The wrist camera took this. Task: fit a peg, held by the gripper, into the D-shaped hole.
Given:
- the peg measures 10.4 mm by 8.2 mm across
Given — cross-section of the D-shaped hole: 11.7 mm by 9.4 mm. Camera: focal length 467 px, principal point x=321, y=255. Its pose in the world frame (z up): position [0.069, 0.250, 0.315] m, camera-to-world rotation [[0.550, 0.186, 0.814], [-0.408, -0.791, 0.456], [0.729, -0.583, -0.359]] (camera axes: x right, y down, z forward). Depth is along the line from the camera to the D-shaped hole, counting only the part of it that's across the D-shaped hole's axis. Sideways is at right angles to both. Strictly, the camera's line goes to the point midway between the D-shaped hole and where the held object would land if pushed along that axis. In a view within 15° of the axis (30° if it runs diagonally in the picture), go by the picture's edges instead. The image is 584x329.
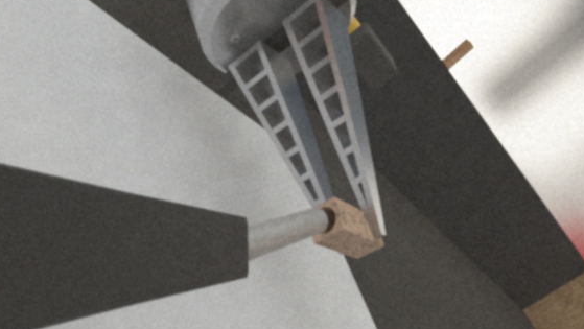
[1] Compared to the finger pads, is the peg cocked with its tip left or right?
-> Left

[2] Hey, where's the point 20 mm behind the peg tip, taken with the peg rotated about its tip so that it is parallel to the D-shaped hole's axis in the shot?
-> x=284, y=207

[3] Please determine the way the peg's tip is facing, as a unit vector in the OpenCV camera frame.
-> [0.45, -0.22, 0.87]

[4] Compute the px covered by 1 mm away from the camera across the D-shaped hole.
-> 1.9

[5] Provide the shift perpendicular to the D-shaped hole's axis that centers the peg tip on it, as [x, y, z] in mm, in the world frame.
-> [0.0, 3.8, -0.8]

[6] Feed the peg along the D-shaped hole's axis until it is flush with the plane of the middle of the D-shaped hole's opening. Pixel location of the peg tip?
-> x=329, y=226

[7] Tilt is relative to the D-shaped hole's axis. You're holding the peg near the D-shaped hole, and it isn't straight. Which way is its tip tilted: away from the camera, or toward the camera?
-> away

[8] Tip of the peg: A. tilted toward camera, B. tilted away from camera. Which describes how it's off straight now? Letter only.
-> B

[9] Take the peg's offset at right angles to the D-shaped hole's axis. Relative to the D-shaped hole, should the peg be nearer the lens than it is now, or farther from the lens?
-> Farther

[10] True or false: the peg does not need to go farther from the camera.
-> False

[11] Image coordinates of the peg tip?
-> x=315, y=220

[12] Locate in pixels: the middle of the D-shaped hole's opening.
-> x=323, y=220

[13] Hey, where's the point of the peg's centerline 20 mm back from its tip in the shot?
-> x=290, y=229

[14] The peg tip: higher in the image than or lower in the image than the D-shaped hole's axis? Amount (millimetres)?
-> 1 mm lower

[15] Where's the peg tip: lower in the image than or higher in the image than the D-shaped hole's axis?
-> Lower

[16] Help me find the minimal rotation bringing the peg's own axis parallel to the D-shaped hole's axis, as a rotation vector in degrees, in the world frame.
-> [0, 8, -23]

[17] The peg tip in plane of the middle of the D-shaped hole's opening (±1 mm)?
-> No

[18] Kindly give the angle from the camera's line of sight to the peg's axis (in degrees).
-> 29

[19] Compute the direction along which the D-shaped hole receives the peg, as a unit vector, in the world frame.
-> [1.00, 0.00, 0.02]
